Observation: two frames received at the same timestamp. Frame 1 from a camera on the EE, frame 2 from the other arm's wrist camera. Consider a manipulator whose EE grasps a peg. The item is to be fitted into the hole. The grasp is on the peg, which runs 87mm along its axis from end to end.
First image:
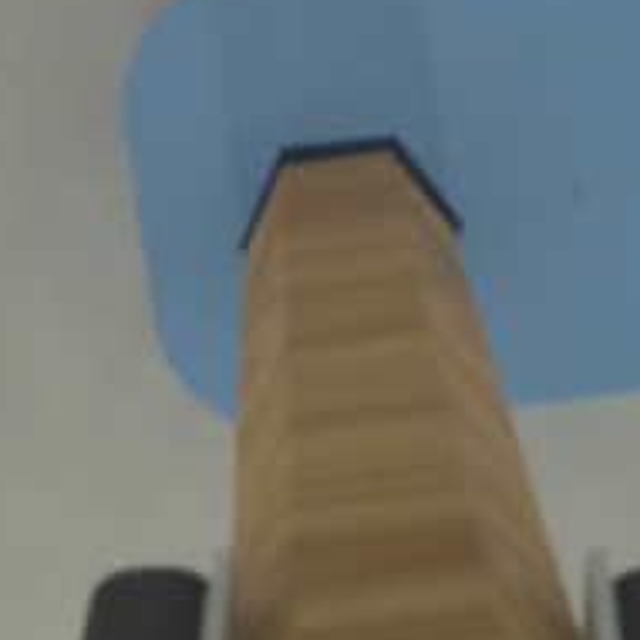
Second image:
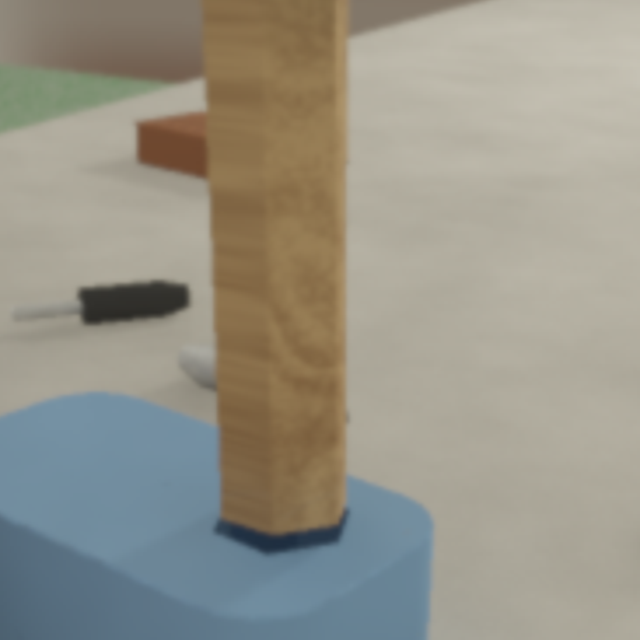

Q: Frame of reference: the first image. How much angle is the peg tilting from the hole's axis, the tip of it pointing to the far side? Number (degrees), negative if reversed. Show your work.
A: If it were straight, the peg would be seen about 15° from end-on
It's seen about 18° from end-on
Its tail end leans 18 - 15 = 3° to the far side, so its tip points to the near side
Answer: -3
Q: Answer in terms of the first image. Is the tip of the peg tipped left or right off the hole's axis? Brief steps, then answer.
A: Tip at (348, 245)
50 mm back along its center line: (379, 481)
If it were straight, that would be at (316, 444)
The difference has a component of 67.3 px right
At about 15.48 px/mm, that's 67.3 / 15.48 = 4.3 mm
Its tail end leans asin(4.3 / 50) = 5° that way, so its tip points left
Answer: left
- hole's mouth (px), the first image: (350, 236)
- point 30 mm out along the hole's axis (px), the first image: (335, 336)
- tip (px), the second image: (285, 508)
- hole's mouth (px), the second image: (282, 520)
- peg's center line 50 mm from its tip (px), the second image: (278, 151)
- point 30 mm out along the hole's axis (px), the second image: (281, 322)
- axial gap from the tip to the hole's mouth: 1.8 mm
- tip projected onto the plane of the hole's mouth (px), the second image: (285, 520)
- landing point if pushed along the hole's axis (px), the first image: (348, 240)
